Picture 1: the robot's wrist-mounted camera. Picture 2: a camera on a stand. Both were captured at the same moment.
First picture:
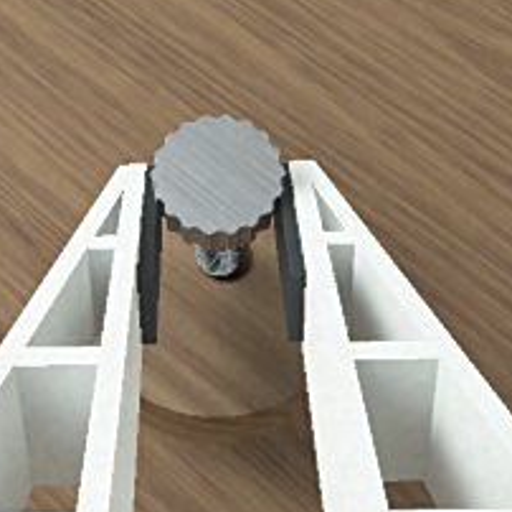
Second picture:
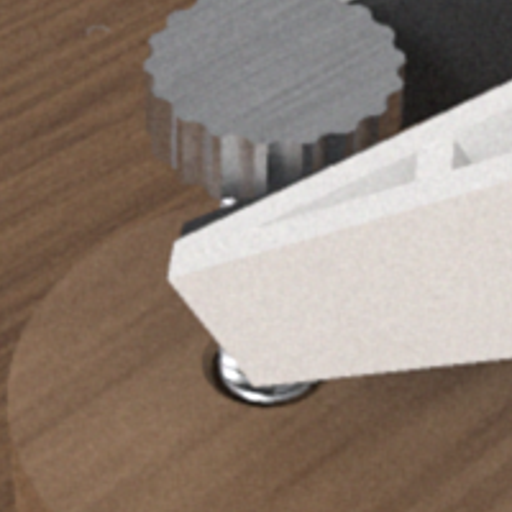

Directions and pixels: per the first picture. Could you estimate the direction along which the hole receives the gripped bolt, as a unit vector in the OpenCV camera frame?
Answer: [0.03, 0.50, 0.87]
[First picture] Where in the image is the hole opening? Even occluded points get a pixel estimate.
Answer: [226, 255]
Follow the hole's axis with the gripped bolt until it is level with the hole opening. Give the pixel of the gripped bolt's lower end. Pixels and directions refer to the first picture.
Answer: [218, 256]
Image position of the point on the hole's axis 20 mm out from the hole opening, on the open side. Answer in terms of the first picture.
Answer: [228, 203]
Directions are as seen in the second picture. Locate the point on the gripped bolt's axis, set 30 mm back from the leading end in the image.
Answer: [274, 79]
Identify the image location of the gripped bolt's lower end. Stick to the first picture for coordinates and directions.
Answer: [218, 254]
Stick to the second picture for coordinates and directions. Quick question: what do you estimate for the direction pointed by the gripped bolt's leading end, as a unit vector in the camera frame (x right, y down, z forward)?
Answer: [-0.01, 0.77, 0.64]
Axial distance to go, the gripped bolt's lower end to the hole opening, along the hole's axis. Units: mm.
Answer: 0.4 mm
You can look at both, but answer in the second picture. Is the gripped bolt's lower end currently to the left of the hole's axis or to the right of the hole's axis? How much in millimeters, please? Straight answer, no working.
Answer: 0.0 mm
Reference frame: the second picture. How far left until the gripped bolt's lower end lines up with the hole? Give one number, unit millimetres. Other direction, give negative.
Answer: 0.0
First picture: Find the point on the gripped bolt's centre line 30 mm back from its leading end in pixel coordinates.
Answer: [217, 177]
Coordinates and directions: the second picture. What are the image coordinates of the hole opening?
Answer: [267, 361]
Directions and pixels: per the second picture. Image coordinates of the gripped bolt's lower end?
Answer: [267, 370]
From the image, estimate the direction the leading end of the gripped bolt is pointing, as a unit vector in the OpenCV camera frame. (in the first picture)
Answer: [0.04, 0.48, 0.88]
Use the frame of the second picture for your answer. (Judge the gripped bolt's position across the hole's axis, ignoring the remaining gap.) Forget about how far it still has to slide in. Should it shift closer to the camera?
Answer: No
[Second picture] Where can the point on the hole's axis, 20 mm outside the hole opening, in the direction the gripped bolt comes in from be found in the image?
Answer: [265, 171]
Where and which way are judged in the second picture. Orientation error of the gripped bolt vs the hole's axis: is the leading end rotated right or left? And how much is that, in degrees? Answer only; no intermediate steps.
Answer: left, 1°
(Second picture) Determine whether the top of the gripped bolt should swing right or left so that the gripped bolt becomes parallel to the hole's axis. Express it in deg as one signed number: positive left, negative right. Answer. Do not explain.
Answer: 1
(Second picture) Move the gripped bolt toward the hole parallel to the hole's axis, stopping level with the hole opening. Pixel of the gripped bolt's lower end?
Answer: [267, 374]
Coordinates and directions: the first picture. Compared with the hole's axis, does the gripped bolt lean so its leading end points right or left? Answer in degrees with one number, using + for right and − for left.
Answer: 1
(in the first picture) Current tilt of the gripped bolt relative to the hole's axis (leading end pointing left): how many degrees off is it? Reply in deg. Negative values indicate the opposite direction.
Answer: -1
